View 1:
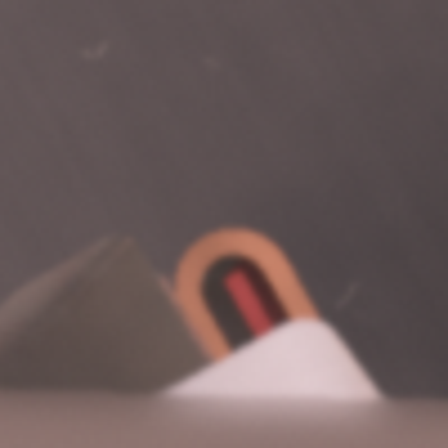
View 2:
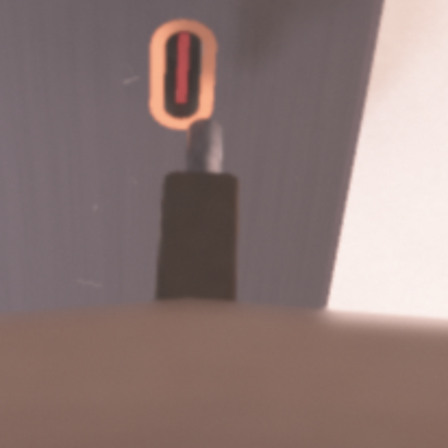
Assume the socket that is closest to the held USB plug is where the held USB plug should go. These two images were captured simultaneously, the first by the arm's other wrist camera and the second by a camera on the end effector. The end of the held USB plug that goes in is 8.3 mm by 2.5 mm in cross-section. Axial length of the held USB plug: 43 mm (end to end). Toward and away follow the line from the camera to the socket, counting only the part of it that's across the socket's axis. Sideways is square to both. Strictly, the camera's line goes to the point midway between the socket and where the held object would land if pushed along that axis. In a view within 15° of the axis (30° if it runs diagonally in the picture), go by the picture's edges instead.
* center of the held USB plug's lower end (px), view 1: (182, 364)
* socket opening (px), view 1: (269, 350)
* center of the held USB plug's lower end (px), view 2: (204, 157)
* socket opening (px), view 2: (182, 76)
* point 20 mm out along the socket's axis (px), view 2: (180, 277)
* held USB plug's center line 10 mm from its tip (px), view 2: (199, 260)
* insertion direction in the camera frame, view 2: [0.00, -0.78, 0.63]
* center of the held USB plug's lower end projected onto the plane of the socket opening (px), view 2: (204, 97)
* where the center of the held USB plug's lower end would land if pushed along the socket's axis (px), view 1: (208, 326)
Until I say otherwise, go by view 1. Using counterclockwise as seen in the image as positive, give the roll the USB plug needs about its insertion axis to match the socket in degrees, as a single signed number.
-2
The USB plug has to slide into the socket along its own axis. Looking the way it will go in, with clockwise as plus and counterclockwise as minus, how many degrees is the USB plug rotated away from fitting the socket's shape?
-2°
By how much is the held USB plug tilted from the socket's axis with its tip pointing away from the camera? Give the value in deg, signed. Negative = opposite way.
2
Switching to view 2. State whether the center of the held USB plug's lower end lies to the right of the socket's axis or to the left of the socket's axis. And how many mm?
right, 1.7 mm
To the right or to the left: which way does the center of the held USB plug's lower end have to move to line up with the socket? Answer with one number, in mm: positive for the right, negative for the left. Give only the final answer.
-1.7
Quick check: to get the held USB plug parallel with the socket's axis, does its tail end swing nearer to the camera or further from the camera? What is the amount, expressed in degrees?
nearer, 1°
